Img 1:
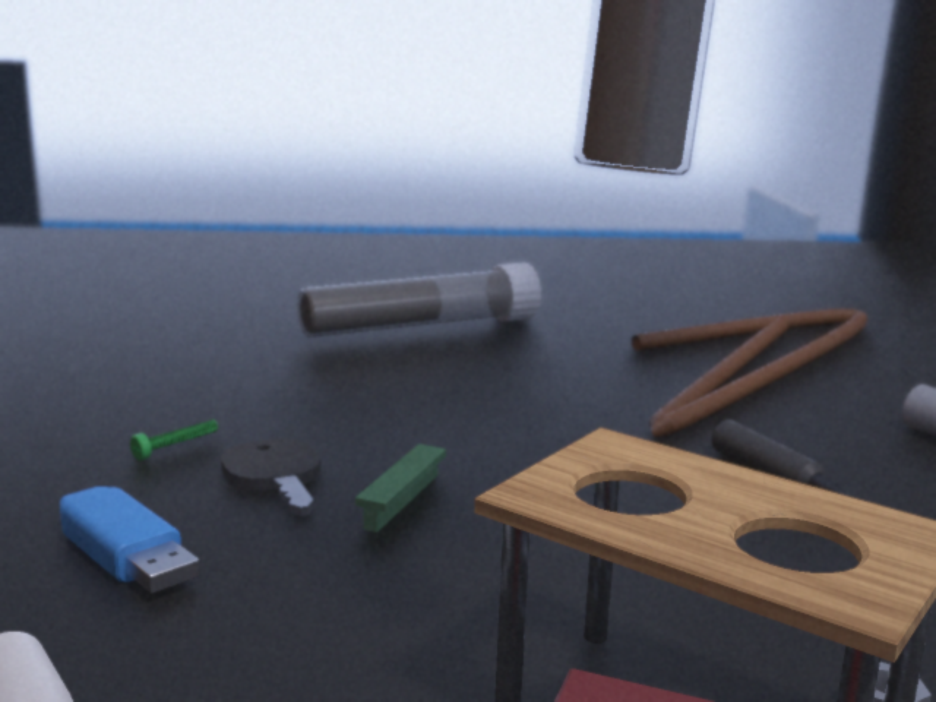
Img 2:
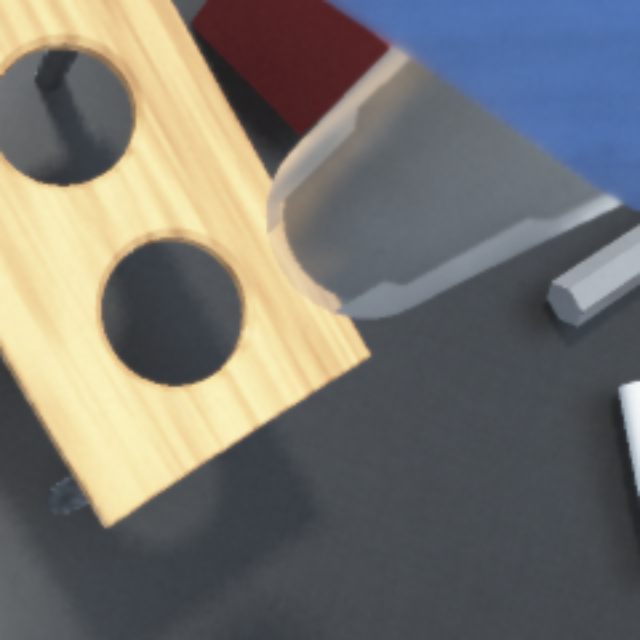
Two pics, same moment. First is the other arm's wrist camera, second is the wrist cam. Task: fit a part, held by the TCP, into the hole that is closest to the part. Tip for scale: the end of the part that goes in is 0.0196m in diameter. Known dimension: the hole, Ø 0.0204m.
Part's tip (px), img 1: (630, 168)
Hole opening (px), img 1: (630, 487)
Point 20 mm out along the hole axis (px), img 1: (638, 383)
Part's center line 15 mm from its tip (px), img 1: (642, 76)
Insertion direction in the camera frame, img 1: [-0.03, 0.95, 0.30]
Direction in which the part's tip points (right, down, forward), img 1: [-0.10, 0.97, 0.23]
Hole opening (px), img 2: (176, 309)
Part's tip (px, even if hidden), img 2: (361, 221)
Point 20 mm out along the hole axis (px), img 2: (219, 274)
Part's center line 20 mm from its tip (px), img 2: (430, 170)
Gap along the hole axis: 57.2 mm
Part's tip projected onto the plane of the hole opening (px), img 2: (199, 333)
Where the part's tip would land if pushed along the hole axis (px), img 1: (606, 483)
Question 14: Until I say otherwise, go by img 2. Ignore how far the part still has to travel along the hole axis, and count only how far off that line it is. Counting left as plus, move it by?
3.3 mm
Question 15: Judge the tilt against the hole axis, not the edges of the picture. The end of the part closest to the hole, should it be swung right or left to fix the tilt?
It should be swung left.
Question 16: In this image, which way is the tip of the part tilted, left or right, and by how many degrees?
Right, 5 degrees
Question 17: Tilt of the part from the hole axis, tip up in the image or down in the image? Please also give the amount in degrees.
Up, 3 degrees
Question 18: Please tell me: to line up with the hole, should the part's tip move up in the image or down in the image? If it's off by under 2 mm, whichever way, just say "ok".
Up
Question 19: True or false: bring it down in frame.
False
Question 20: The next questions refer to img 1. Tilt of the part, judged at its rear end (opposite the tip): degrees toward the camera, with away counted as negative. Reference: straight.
-5°
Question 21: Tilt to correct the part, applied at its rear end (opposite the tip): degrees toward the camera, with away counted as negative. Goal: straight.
5°
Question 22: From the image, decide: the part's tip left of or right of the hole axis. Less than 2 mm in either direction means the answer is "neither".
Left
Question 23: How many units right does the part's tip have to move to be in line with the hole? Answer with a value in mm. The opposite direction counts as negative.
4.4
